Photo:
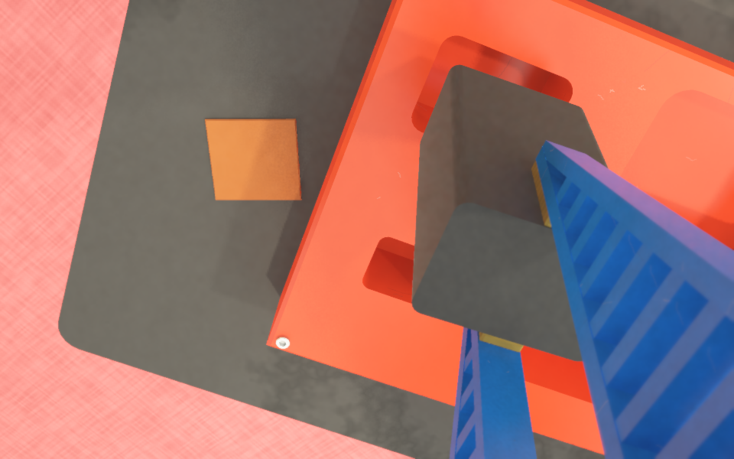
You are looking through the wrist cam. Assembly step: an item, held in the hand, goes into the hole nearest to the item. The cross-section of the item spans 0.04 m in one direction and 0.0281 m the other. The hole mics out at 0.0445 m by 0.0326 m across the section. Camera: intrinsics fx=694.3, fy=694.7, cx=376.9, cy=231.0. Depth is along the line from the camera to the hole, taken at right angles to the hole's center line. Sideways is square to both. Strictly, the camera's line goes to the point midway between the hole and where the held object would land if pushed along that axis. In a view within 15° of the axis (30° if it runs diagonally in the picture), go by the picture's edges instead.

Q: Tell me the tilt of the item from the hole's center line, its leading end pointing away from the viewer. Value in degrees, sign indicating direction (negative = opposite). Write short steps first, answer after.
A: Leading end at (500, 130)
50 mm back along its center line: (516, 224)
If it were straight, that would be at (527, 204)
The difference has a component of 15.9 px away from the viewer
At about 4.01 px/mm, that's 15.9 / 4.01 = 4.0 mm
Its rear end leans asin(4.0 / 50) = 5° that way, so its leading end points toward the viewer
=> -5
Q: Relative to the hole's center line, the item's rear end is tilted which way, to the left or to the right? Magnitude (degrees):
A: Left, 4 deg
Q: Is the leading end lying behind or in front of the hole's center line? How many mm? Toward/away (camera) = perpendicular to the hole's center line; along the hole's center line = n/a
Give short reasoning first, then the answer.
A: Leading end at (500, 130), hole at (491, 105)
Gap along the axis ≈ 25.4 mm
Pushed straight in, it lands at (490, 103)
Its miss has a component of 1.7 px toward the viewer
Scale that way ≈ 3.02 px/mm
Offset = 1.7 / 3.02 = 0.6 mm
=> In front, 0.6 mm
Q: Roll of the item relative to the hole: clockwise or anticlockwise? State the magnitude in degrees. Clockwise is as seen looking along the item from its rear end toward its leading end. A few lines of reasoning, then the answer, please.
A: Across its leading end, its midline runs from (434, 107) to (564, 152)
Matched to the hole, that would run from (435, 105) to (563, 154)
So it's rolled about 2° anticlockwise
=> Anticlockwise, 2 deg
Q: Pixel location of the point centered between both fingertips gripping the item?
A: (522, 227)
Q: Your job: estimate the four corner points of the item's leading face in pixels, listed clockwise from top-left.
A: (452, 61), (588, 109), (543, 192), (417, 149)
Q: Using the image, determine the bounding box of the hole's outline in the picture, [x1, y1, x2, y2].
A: [406, 30, 578, 173]
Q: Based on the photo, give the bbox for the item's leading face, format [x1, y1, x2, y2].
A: [417, 61, 588, 192]
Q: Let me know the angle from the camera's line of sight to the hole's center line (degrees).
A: 18 deg
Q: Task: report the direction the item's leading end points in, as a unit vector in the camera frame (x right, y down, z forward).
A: [0.07, -0.55, 0.83]
